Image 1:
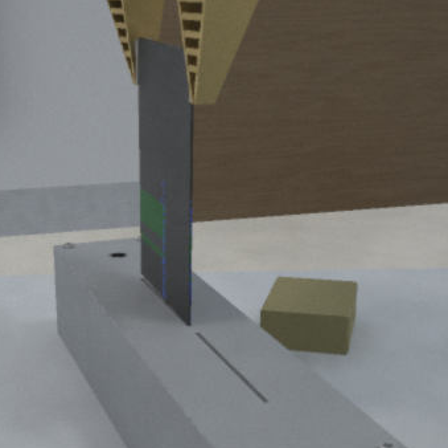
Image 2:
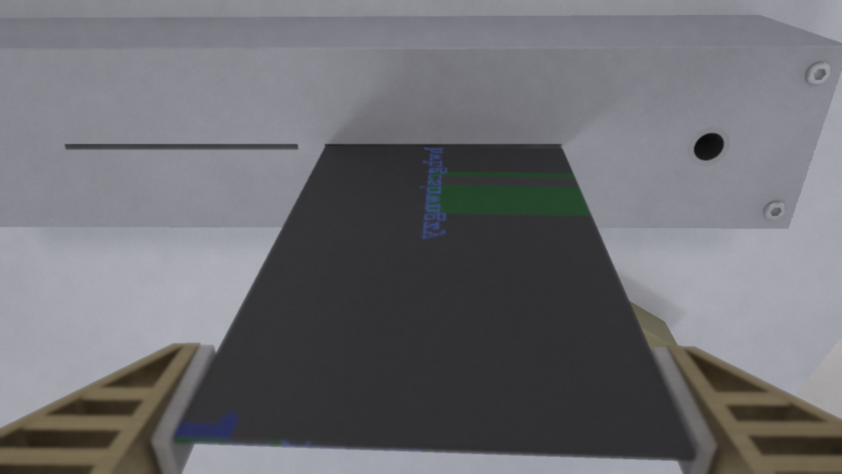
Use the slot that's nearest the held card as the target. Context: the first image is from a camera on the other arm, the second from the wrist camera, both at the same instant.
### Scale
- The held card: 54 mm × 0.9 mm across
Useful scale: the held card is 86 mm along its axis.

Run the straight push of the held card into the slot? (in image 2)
Yes. It's lined up and straight, so guide it straight in.
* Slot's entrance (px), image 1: (164, 300)
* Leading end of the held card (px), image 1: (164, 297)
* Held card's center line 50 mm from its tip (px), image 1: (164, 155)
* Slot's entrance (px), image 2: (442, 146)
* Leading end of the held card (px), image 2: (442, 148)
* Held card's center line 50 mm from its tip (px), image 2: (437, 264)
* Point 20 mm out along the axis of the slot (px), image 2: (444, 182)
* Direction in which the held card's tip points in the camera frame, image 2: [0.05, -0.49, 0.87]
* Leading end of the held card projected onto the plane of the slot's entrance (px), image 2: (442, 146)
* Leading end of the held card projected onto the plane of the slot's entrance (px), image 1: (164, 300)
